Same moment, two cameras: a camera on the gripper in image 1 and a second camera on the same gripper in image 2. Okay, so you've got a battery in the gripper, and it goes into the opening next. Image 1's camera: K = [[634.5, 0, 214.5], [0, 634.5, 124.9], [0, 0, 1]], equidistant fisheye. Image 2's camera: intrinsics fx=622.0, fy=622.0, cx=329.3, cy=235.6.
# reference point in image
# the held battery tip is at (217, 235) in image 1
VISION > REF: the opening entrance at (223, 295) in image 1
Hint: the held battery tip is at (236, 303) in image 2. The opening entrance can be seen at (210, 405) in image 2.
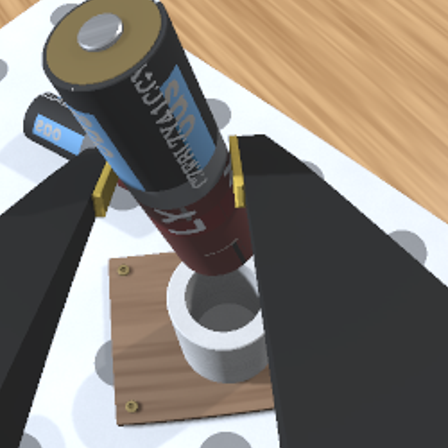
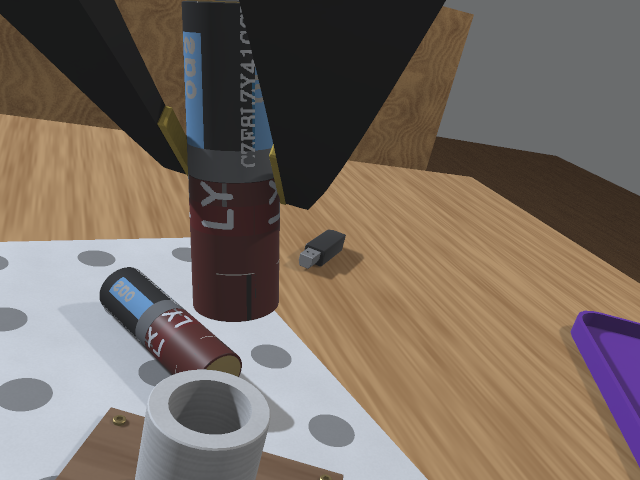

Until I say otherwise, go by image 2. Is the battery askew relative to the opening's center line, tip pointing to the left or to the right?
right
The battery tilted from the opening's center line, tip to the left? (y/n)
no
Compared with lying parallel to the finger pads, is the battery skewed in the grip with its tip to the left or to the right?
right
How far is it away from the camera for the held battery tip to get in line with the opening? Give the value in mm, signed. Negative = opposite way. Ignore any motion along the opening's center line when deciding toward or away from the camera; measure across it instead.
-4.0
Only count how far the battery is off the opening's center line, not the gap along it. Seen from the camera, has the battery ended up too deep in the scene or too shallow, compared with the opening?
Too deep
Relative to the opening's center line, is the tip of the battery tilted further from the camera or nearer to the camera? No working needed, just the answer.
nearer
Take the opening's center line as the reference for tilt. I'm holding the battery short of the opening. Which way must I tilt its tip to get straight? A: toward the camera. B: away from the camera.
B
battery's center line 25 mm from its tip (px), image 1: (187, 183)
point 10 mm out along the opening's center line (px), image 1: (222, 281)
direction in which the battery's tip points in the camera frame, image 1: [0.26, 0.57, 0.78]
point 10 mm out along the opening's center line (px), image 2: (217, 373)
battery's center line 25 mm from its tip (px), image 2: (235, 207)
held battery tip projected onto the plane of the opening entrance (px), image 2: (216, 396)
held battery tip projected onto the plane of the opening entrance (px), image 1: (223, 281)
